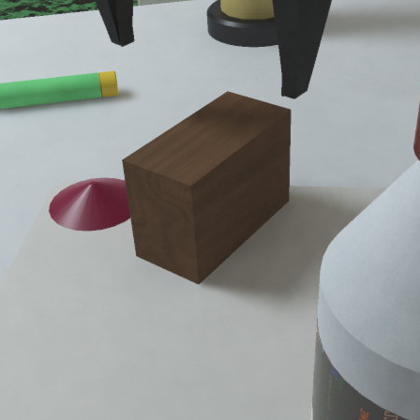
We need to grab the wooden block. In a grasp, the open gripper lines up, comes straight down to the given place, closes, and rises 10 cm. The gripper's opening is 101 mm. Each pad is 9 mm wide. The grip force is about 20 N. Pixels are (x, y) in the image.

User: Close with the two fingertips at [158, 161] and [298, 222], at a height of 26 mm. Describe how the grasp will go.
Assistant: It's held firmly, and lifts cleanly.
